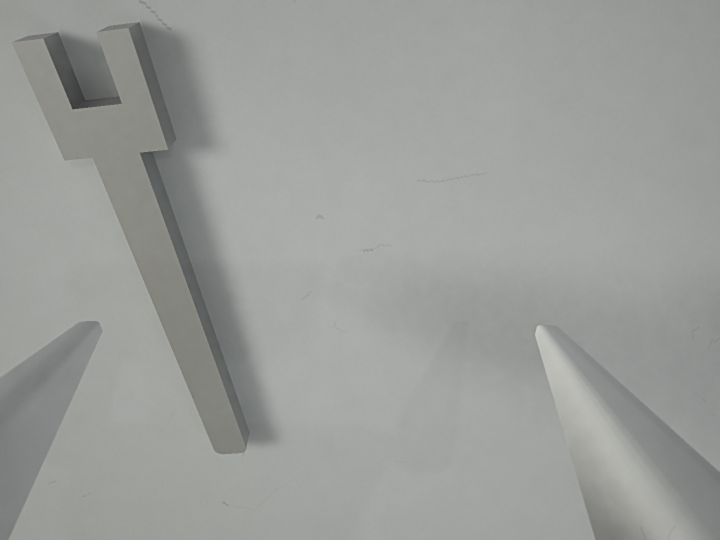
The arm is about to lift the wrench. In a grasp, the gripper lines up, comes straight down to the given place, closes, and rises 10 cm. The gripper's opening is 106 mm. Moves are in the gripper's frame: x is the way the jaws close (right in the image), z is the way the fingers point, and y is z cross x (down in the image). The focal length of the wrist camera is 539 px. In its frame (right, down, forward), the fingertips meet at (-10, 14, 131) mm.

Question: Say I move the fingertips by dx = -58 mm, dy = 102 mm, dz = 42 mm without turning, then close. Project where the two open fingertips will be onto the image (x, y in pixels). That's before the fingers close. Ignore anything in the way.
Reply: (66, 447) and (322, 450)

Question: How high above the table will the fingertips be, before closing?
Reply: 3 mm

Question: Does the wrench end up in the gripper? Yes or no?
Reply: No

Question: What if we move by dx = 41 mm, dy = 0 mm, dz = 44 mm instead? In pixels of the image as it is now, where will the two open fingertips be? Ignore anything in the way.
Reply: (289, 236) and (629, 238)

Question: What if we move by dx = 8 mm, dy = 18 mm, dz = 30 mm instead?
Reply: (182, 309) and (525, 312)

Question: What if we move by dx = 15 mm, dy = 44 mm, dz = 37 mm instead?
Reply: (220, 354) and (526, 357)

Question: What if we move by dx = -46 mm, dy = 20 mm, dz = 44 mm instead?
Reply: (30, 284) and (349, 287)

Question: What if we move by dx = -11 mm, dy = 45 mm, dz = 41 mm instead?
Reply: (149, 348) and (448, 351)

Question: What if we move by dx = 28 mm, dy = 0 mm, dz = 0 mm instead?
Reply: (215, 328) and (650, 332)

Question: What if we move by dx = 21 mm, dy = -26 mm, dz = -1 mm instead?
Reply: (165, 237) and (657, 241)

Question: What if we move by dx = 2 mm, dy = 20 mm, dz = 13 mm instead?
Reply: (147, 351) and (518, 354)
